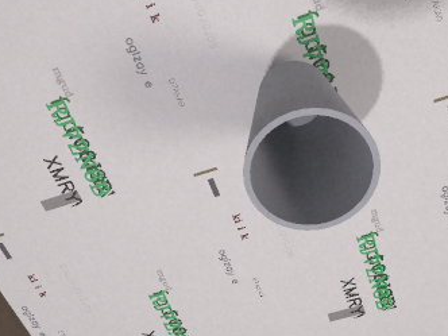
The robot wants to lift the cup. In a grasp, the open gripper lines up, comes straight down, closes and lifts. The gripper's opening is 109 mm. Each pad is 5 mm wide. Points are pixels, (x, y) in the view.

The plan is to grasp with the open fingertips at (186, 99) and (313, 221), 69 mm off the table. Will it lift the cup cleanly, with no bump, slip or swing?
No
